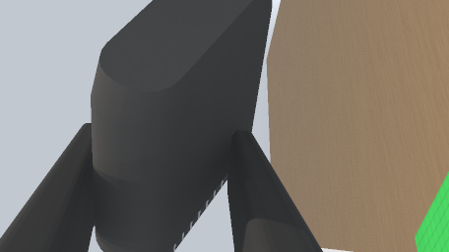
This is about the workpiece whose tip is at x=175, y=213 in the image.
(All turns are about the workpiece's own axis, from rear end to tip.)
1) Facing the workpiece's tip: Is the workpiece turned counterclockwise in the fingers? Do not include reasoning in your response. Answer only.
yes

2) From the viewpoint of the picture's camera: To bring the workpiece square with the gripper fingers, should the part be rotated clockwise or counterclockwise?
counterclockwise
